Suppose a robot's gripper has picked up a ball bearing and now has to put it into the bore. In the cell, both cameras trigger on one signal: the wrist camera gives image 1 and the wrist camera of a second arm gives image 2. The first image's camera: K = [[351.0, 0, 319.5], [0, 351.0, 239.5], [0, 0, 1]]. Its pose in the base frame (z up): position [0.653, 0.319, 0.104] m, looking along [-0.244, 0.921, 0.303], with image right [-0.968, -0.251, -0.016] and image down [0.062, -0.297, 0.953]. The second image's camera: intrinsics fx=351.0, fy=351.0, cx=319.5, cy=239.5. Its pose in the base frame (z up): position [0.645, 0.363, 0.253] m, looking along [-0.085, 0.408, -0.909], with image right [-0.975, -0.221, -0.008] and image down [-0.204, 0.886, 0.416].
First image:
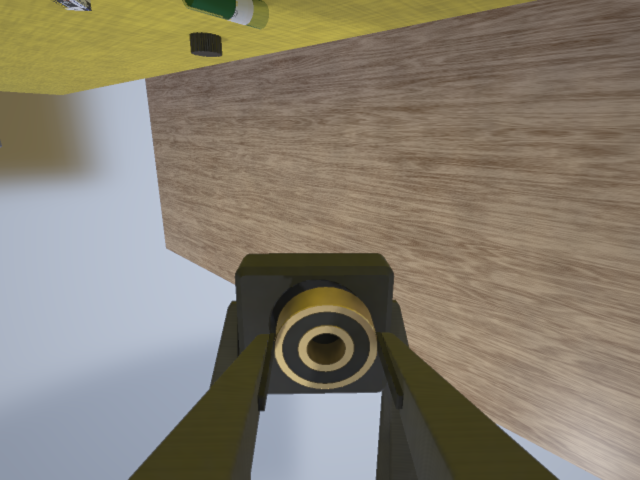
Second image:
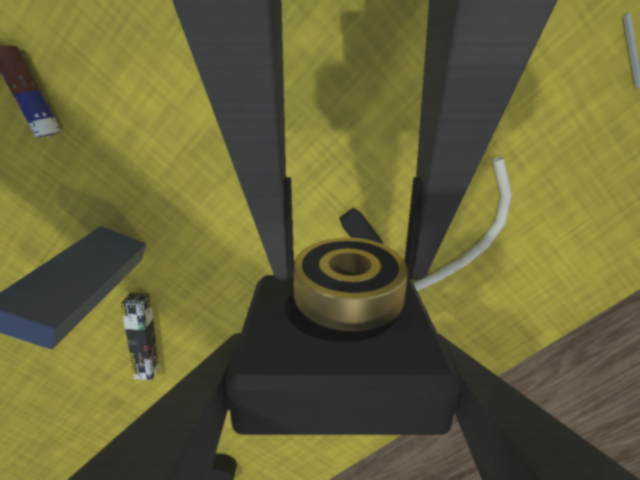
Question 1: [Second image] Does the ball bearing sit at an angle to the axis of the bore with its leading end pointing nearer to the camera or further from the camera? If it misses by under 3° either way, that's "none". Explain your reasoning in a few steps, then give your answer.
If it were straight, the ball bearing would be seen about 58° from end-on
It's seen about 53° from end-on
Its tail end leans 58 - 53 = 5° nearer to the camera, so its leading end points further from the camera
Final answer: Further
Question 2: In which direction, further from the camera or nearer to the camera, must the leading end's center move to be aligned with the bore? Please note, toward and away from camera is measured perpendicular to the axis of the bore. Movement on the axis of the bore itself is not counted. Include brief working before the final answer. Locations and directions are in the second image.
The second image: leading end at (348, 293), bore at (340, 304)
The first image: leading end at (324, 329), bore at (317, 324)
Let g be the gap along the axis, d the offset away from the second image's camera, and s the offset to the right in the second image
s ≈ 2.2 mm
In the second image it looks 3.4 mm out along the axis: 0.83 g + 0.55 d - 0.01 s = 3.4
In the first image it looks 1.5 mm out along the axis: 0.5 g - 0.86 d + 0.11 s = 1.5
Solving: g = 3.7 mm, d = 0.7 mm
Final answer: Nearer
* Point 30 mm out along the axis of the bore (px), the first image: (320, 384)
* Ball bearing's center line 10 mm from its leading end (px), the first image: (326, 349)
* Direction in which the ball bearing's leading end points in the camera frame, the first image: [-0.03, -0.37, 0.93]
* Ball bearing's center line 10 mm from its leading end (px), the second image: (350, 263)
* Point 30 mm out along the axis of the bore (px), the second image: (343, 206)
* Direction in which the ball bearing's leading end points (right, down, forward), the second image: [0.00, 0.88, 0.48]
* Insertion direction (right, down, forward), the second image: [0.00, 0.92, 0.39]
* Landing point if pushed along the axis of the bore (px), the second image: (348, 303)
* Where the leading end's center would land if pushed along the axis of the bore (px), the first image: (324, 323)
